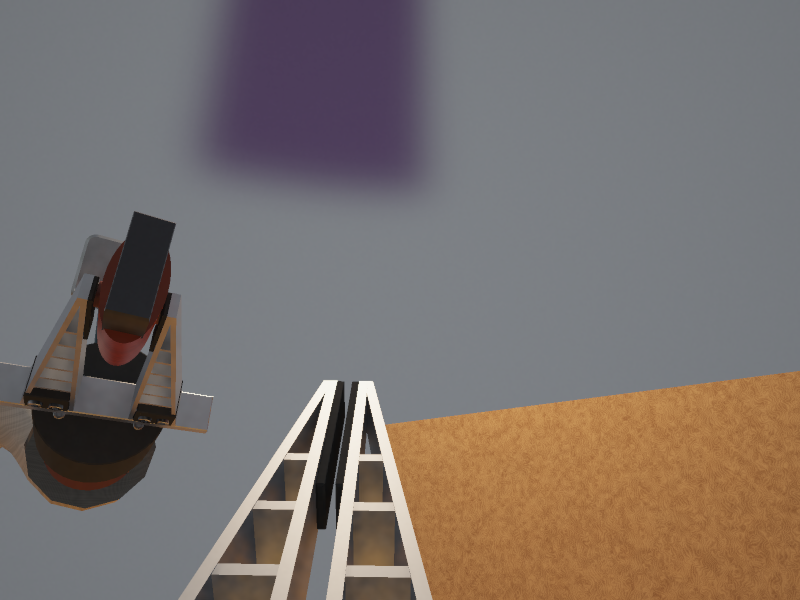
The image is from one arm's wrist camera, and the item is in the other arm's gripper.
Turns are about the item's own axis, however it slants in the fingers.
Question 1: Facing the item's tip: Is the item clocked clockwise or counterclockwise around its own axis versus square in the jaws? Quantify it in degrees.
Clockwise, 2 degrees
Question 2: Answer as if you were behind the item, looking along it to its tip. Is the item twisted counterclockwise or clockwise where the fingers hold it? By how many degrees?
Counterclockwise, 2 degrees
